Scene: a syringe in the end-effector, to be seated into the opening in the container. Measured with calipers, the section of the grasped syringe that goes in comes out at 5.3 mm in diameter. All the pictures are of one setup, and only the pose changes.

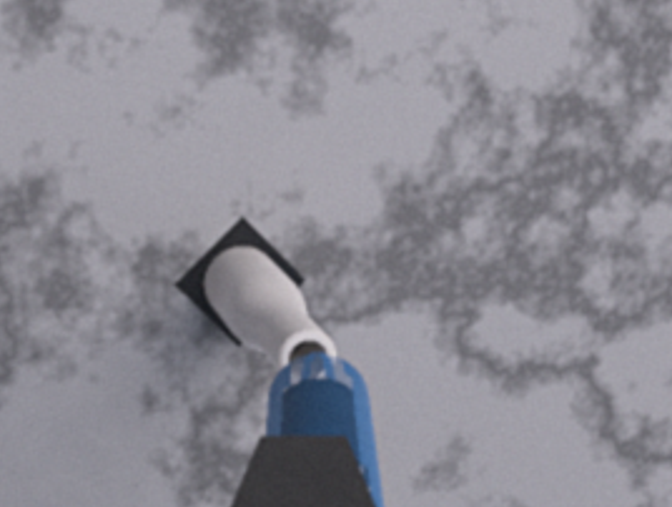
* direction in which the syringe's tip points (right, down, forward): [0.00, -0.31, 0.95]
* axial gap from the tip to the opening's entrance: 8.9 mm

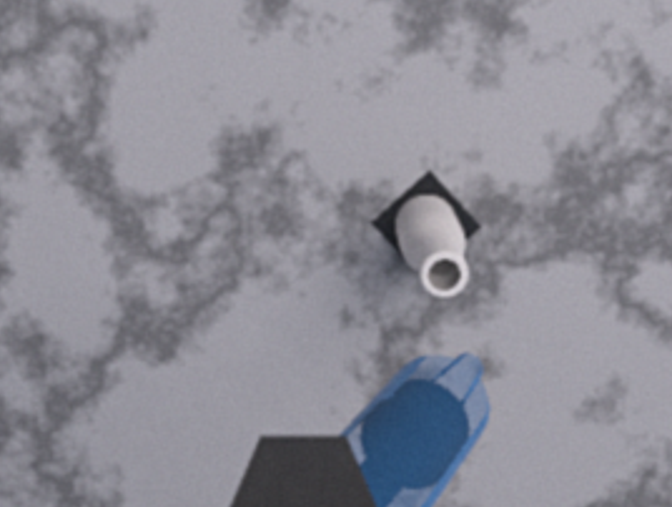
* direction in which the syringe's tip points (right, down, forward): [0.35, -0.31, 0.88]
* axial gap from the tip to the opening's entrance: 65.9 mm

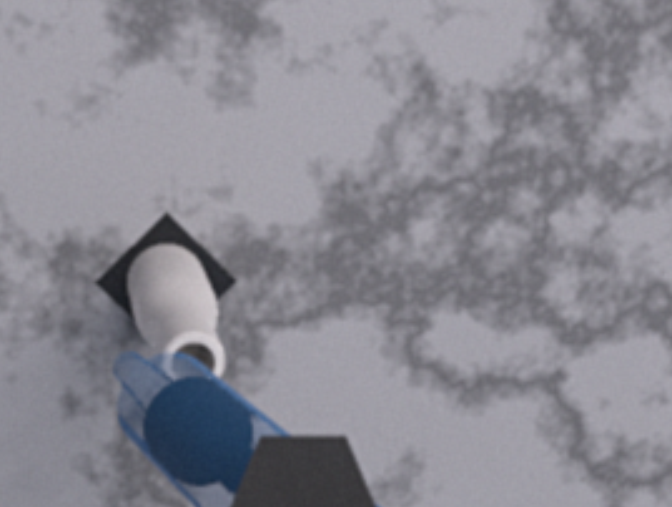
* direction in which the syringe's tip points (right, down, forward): [-0.44, -0.30, 0.84]
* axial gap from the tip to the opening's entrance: 0.7 mm

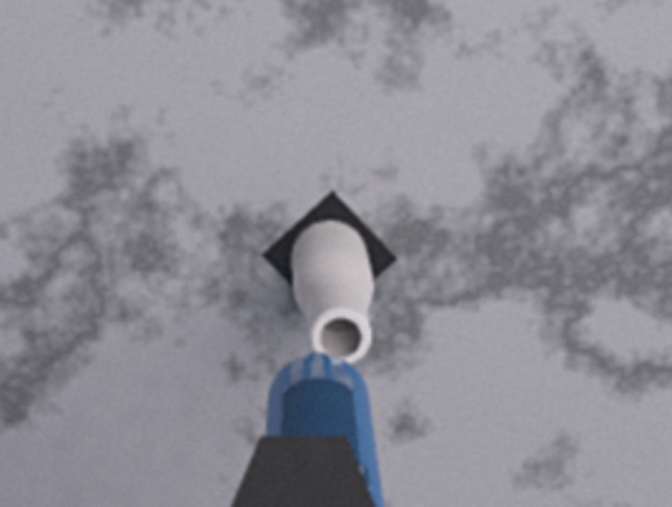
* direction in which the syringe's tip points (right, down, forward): [0.00, -0.31, 0.95]
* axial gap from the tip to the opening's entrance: 6.5 mm

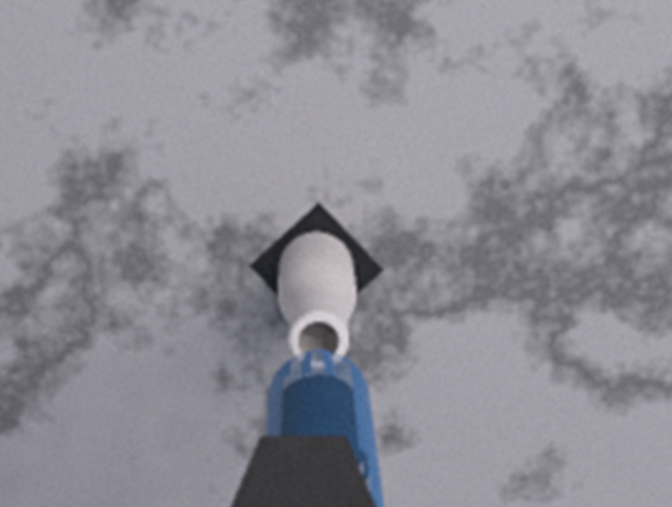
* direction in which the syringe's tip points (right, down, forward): [0.00, -0.32, 0.95]
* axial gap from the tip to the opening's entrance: 9.4 mm

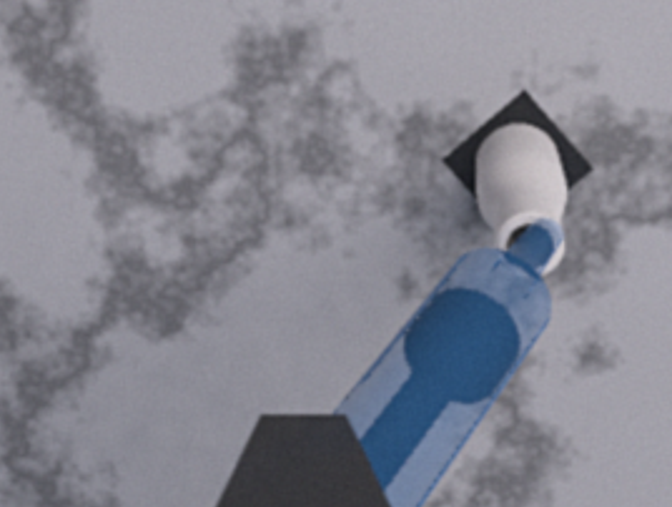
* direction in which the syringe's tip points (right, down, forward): [0.50, -0.57, 0.65]
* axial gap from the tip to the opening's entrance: 1.7 mm

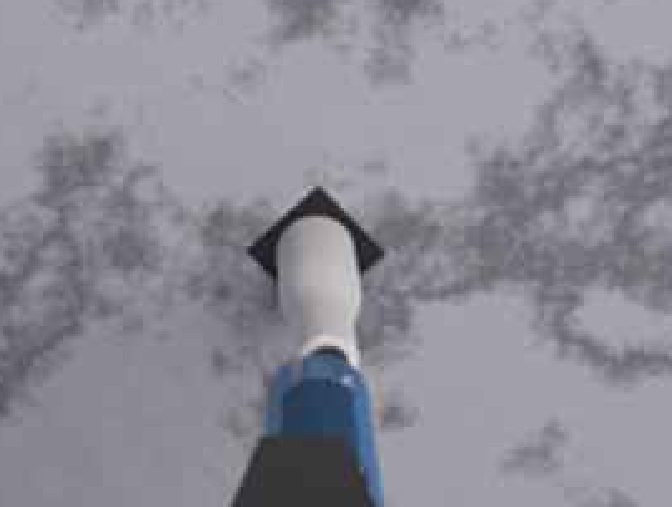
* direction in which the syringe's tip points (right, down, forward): [0.00, -0.31, 0.95]
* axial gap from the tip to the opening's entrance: 0.5 mm

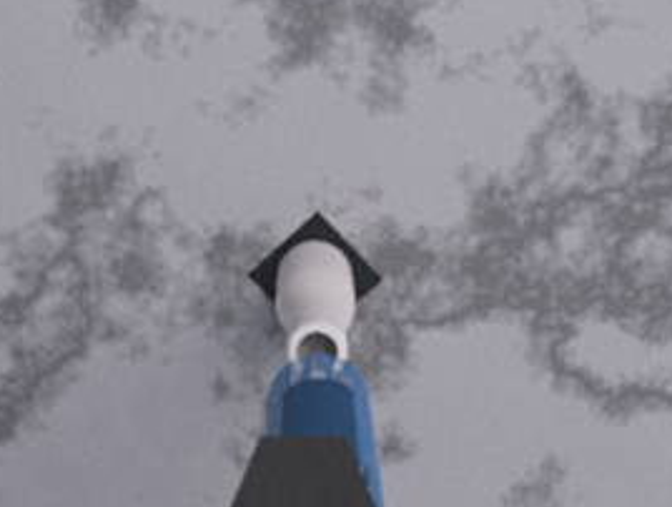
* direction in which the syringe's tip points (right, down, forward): [0.00, -0.31, 0.95]
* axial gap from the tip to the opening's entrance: 6.7 mm
